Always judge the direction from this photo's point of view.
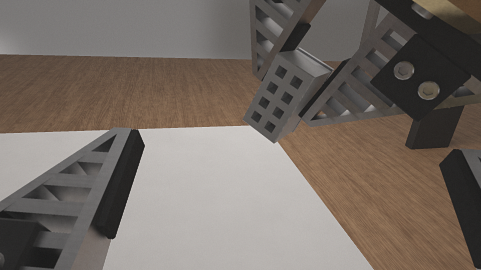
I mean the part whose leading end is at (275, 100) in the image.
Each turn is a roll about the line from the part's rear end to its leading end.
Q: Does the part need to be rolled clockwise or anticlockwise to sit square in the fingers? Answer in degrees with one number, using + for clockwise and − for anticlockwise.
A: 8

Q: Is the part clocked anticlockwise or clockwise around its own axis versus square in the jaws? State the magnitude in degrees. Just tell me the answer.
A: anticlockwise, 8°
